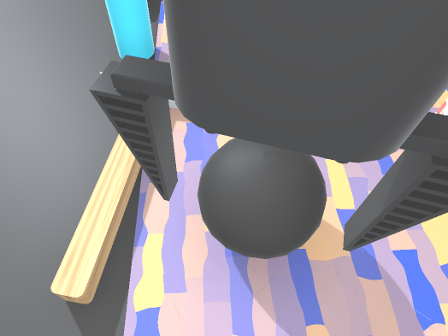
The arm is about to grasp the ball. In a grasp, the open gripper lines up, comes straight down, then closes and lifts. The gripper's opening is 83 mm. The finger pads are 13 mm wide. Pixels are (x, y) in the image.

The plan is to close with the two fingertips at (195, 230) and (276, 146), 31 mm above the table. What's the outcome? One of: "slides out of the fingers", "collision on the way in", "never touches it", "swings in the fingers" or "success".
success
